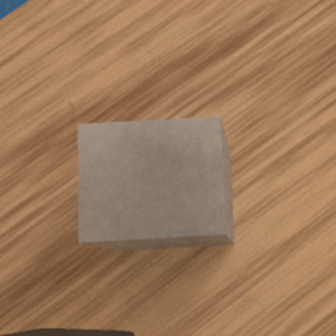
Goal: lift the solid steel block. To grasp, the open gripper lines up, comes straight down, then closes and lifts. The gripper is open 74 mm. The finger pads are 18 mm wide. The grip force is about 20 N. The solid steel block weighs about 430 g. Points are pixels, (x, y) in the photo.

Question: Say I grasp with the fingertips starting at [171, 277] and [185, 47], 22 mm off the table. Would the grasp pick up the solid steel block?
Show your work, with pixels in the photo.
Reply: Way in: clear.
The fingers overlap it by 20 mm from their tips.
Width at the pads: 33 mm
Once gripped, the pads press on it head-on.
Weight: about 430 g
Center of mass: [164, 190], 4 mm horizontally from the middle of where it's gripped
The pads can hold that.
Answer: Yes
